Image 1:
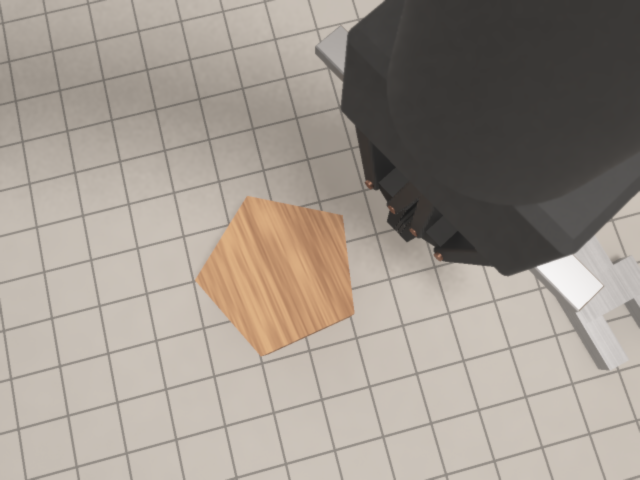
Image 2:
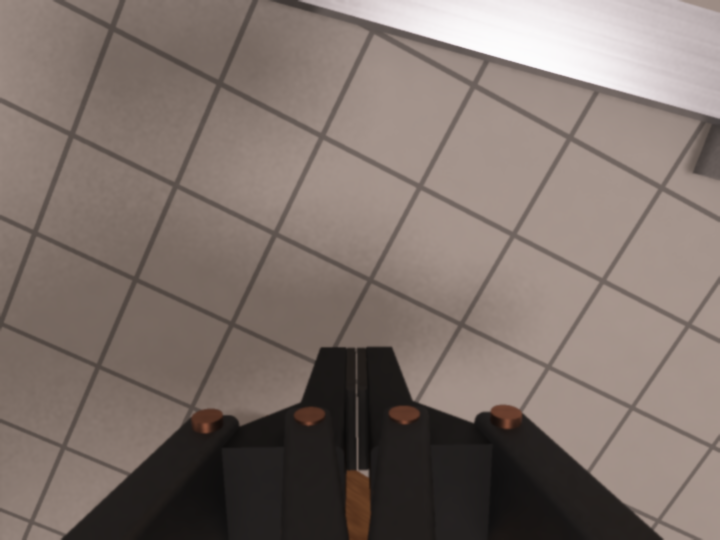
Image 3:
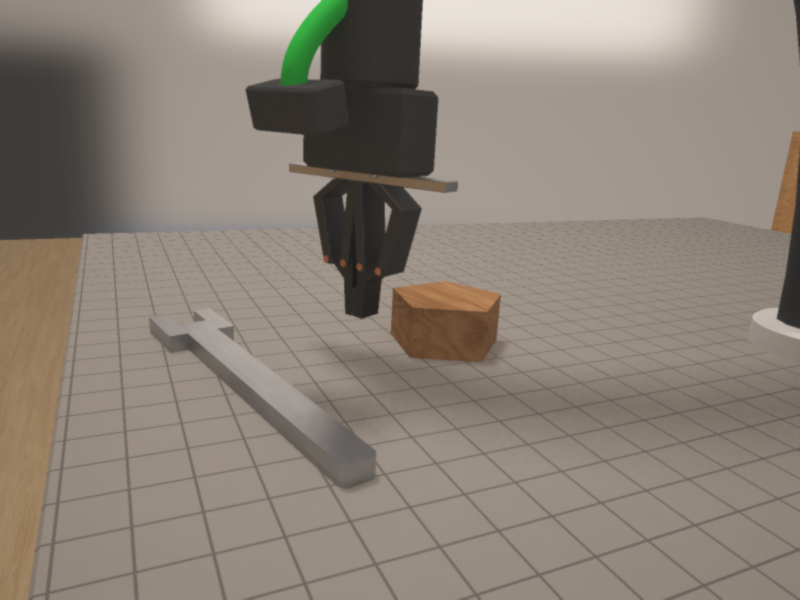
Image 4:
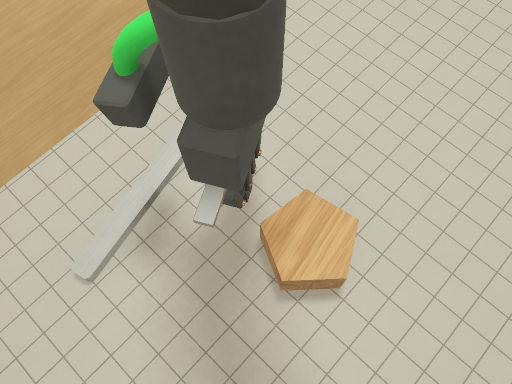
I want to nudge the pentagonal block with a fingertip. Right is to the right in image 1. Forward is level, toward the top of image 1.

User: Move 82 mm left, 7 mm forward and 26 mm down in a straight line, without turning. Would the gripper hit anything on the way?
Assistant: Yes
